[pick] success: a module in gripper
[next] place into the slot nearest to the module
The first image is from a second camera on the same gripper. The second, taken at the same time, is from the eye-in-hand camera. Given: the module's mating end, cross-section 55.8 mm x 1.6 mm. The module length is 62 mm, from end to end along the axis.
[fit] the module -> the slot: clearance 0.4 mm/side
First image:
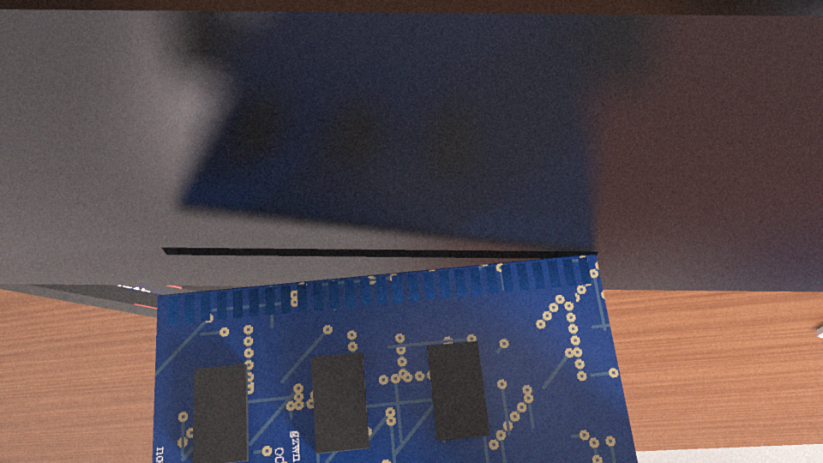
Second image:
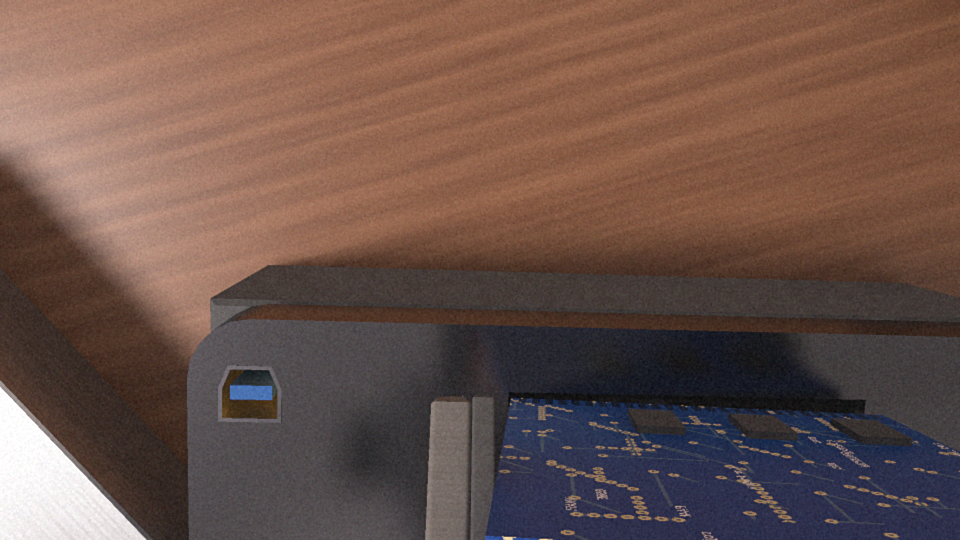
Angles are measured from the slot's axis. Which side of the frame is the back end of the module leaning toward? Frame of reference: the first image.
Right
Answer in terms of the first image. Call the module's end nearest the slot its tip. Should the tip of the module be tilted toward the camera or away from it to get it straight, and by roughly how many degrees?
Away from the camera, 5°
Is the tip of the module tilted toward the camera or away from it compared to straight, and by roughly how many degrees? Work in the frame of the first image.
Toward the camera, 5°
